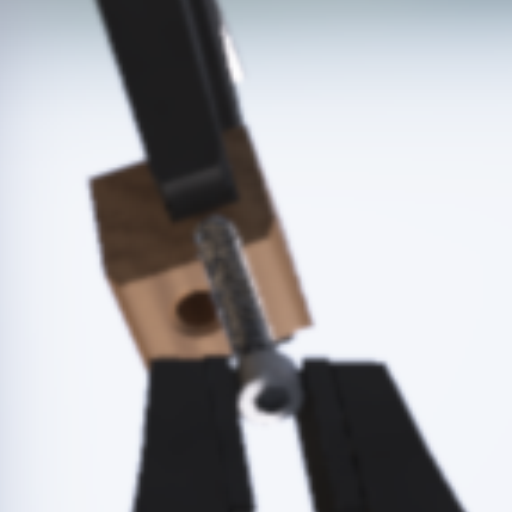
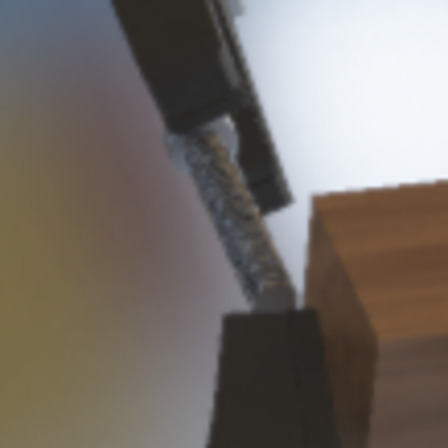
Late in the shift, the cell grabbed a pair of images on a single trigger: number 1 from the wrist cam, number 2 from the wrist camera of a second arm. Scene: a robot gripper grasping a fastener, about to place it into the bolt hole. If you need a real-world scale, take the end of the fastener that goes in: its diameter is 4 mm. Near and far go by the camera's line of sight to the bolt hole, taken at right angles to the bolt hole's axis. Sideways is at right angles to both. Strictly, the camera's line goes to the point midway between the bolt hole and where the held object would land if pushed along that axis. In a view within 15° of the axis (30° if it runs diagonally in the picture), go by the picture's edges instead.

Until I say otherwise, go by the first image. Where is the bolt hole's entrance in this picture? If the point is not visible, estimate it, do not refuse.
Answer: (199, 313)

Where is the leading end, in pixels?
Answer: (213, 232)

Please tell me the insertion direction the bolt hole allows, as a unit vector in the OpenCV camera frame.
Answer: [-0.04, -0.55, 0.84]

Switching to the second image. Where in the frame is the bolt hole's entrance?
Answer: (394, 250)

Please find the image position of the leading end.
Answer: (275, 303)

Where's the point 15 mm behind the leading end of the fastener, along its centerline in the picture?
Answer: (226, 195)

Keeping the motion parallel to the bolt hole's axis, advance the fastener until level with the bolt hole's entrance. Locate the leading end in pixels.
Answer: (276, 305)

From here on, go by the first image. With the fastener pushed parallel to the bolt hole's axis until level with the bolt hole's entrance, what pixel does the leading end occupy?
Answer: (213, 231)

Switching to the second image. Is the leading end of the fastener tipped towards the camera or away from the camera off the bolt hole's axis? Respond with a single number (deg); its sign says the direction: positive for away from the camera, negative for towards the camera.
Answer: -3

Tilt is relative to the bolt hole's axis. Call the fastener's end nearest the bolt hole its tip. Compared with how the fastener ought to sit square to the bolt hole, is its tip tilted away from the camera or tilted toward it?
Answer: Toward it

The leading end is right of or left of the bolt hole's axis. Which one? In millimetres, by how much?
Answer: 10.1 mm left

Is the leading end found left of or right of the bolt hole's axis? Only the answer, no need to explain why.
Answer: left

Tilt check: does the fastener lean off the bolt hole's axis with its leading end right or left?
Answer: right

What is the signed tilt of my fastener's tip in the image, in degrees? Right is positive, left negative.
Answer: 2°

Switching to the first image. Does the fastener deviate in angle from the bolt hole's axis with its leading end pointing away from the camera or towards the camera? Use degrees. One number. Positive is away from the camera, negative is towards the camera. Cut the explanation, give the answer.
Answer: +1

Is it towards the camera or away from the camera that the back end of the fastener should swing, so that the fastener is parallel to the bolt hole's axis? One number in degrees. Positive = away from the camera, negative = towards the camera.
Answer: +1
